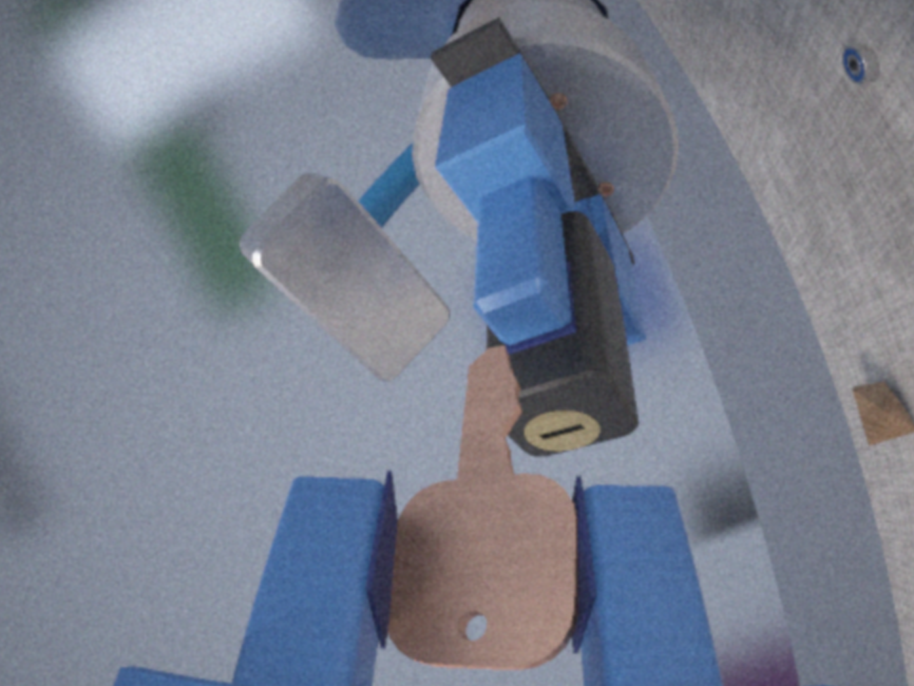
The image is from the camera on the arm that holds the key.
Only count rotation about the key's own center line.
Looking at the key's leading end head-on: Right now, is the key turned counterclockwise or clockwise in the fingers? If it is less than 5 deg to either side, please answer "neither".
clockwise
